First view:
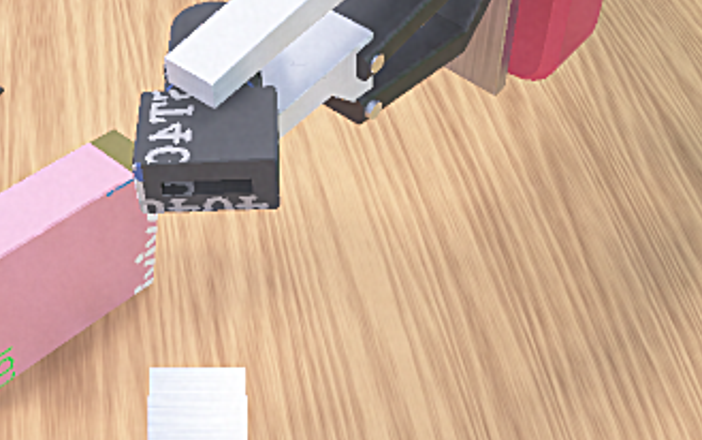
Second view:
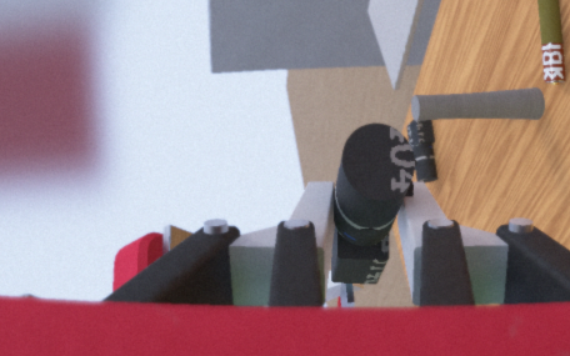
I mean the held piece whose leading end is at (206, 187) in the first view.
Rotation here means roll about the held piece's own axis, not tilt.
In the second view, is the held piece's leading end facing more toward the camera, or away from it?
Away
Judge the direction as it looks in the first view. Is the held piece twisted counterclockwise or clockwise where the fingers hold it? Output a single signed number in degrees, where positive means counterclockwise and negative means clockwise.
0
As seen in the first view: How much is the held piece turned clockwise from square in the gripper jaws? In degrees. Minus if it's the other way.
0
